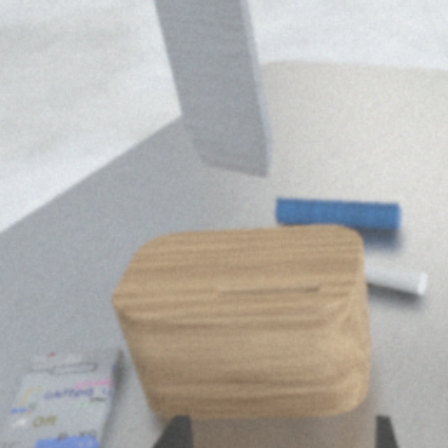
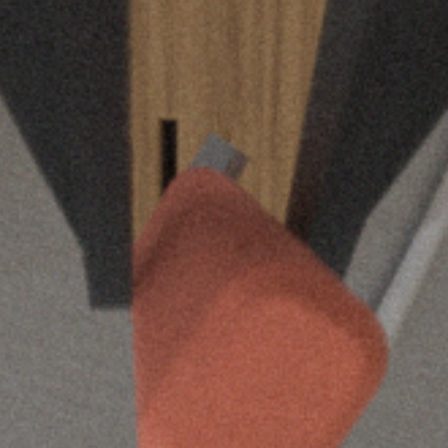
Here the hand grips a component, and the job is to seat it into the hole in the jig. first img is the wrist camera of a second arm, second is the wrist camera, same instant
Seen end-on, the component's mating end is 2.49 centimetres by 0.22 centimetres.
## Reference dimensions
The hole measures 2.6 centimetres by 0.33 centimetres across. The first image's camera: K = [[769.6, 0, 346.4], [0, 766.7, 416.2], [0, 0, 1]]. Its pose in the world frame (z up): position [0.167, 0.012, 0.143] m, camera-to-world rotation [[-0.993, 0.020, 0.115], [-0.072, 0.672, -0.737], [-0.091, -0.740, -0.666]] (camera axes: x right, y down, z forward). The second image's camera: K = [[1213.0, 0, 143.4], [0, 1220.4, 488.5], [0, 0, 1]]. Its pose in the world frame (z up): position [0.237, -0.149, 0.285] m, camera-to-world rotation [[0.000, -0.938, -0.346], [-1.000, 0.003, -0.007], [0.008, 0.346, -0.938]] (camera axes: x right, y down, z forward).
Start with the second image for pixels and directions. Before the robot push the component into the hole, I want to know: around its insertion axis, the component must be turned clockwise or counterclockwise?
Counterclockwise
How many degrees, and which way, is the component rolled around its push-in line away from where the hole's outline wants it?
31° clockwise.
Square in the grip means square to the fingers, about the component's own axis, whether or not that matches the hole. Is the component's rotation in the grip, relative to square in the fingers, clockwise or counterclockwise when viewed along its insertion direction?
Clockwise
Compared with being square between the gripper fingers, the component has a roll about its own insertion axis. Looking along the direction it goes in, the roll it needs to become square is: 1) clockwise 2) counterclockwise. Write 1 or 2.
2
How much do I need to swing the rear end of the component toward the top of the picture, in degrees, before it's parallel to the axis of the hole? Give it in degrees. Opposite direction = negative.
-1
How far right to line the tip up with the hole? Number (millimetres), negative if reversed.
0
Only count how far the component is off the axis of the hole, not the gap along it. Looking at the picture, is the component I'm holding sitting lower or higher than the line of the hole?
higher
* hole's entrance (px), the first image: (266, 289)
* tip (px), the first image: (235, 170)
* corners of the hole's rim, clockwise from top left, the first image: (219, 287), (317, 283), (315, 290), (216, 294)
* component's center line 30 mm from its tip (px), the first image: (205, 32)
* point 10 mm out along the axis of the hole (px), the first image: (260, 255)
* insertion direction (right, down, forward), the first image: [0.09, 0.74, 0.67]
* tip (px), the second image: (174, 196)
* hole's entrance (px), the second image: (169, 186)
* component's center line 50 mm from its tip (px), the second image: (190, 232)
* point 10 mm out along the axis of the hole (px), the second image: (171, 192)
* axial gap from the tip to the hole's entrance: 33 mm
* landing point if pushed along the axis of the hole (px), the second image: (169, 176)
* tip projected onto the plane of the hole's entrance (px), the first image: (259, 289)
